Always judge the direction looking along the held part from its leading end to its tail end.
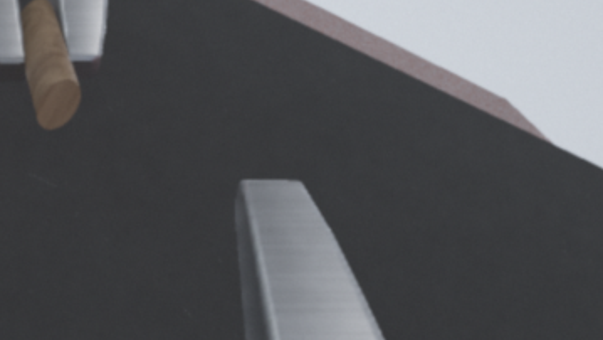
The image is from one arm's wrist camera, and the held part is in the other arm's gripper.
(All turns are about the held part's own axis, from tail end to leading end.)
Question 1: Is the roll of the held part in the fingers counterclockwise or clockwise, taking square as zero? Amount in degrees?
Clockwise, 25°
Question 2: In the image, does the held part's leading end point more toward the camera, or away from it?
Toward
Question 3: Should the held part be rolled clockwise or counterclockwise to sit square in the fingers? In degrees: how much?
Counterclockwise, 25°
